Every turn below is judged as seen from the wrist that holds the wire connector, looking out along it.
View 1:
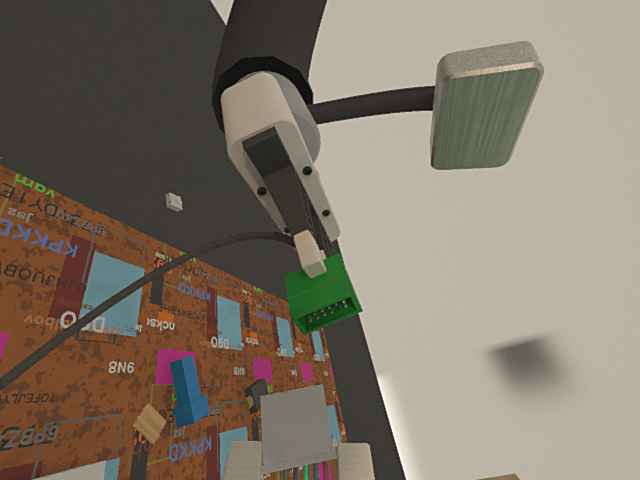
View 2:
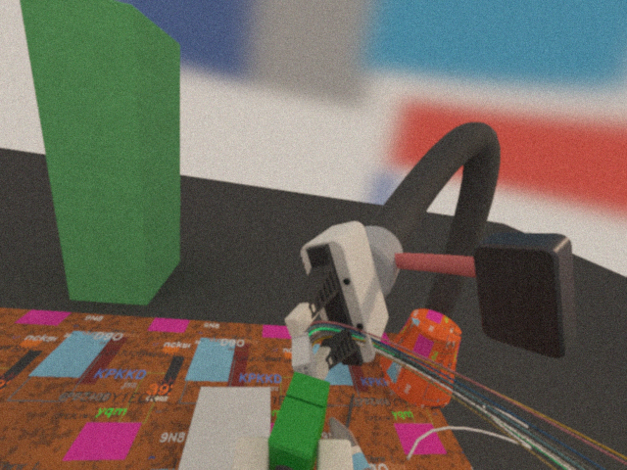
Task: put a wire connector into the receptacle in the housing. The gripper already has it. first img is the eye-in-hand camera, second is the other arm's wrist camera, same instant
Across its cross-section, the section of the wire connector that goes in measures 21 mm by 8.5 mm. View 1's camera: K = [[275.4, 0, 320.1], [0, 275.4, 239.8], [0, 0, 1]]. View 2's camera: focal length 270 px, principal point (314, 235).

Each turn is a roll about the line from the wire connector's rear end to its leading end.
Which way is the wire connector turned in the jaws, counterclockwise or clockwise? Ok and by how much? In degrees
Counterclockwise, 4°
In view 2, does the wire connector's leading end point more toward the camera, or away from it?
Toward
